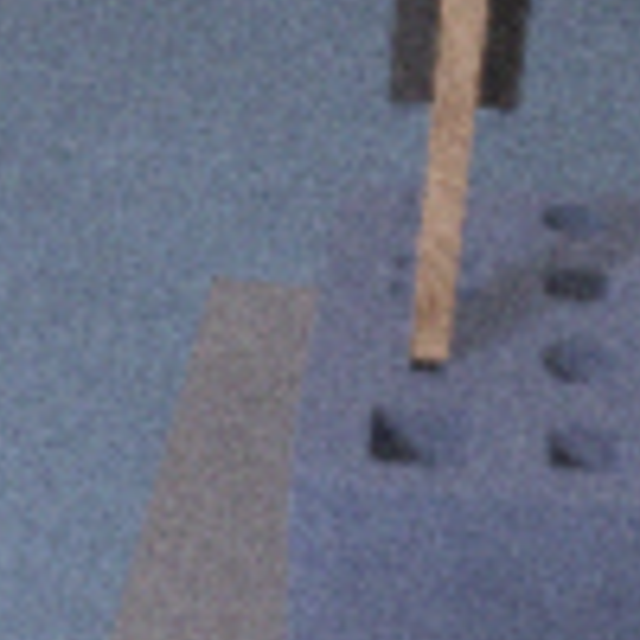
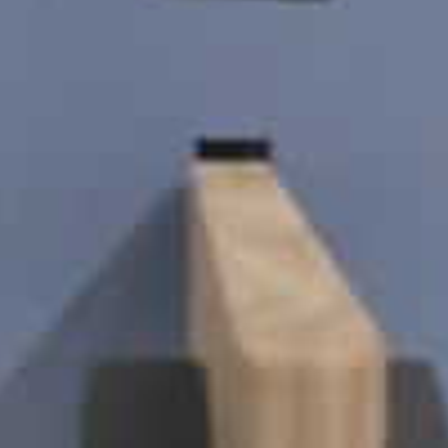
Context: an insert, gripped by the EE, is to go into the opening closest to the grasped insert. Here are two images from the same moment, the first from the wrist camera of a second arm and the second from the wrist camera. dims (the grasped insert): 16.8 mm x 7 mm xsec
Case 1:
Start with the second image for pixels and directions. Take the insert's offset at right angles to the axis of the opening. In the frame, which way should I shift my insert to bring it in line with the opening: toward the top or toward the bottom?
top
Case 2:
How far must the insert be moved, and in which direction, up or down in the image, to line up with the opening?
2.0 mm up
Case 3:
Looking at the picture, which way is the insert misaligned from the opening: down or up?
Down
